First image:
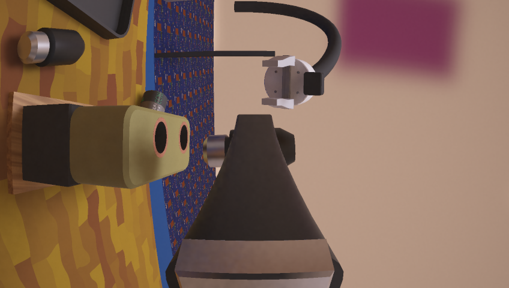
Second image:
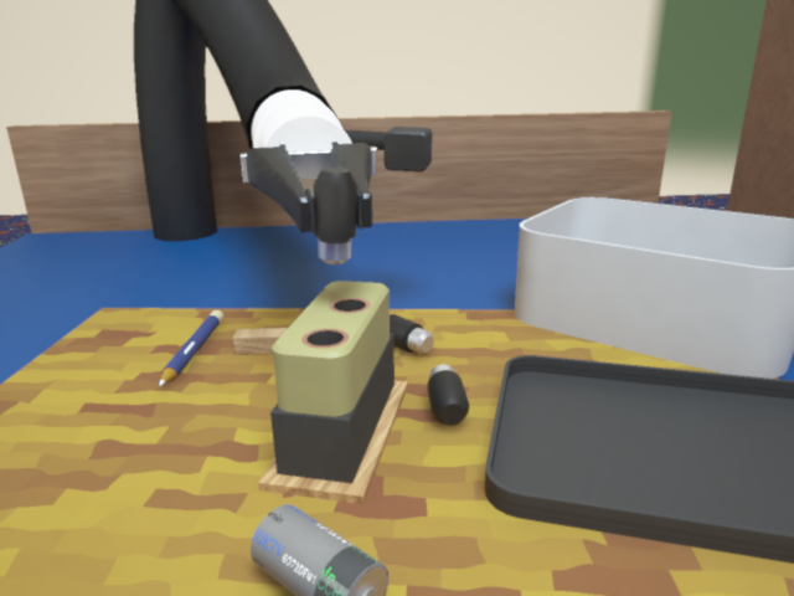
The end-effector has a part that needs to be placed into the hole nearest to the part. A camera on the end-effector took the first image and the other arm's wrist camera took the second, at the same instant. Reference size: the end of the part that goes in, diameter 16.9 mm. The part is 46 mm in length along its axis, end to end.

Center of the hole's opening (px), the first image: (161, 137)
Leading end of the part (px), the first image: (205, 151)
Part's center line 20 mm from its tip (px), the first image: (243, 150)
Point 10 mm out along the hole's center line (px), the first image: (178, 137)
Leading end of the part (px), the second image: (334, 260)
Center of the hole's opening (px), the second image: (349, 305)
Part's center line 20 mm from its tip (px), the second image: (335, 222)
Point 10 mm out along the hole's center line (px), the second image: (349, 287)
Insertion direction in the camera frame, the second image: [0.02, 0.93, 0.36]
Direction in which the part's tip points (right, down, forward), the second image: [-0.05, 0.92, 0.39]
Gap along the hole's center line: 24.8 mm
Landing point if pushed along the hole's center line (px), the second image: (337, 305)
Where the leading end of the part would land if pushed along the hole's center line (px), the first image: (161, 149)

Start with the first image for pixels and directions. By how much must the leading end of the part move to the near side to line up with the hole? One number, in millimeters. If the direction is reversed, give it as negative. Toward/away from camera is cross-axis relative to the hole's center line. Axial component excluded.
1.3

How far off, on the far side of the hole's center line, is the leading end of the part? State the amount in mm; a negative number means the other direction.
1.3

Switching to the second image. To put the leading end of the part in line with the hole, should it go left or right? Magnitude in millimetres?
6.7 mm right

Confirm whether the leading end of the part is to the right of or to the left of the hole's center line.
Left

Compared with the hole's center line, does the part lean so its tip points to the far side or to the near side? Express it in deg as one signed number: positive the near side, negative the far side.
-2
